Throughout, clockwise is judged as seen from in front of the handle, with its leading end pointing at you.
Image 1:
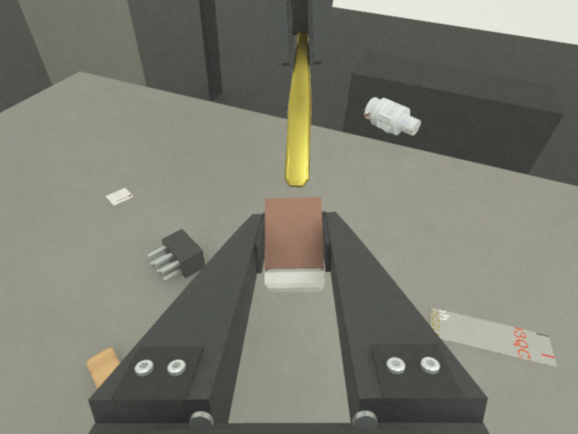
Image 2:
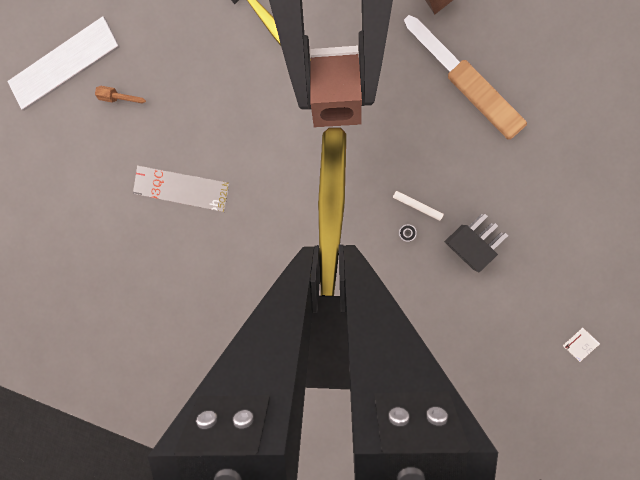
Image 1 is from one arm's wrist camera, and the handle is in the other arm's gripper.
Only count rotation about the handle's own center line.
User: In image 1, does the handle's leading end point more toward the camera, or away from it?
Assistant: toward
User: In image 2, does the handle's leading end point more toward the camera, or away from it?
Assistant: away
